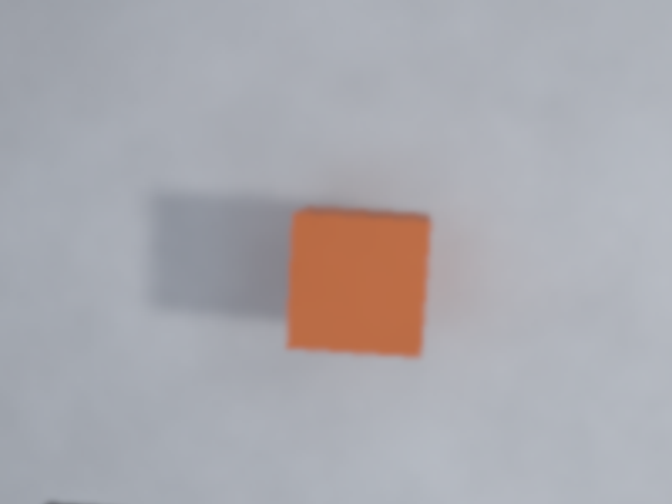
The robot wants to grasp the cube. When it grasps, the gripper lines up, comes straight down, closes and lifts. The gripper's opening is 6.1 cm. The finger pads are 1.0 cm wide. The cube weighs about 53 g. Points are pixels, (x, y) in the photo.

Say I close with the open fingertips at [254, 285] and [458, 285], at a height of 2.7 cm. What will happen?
It's held firmly, and lifts cleanly.
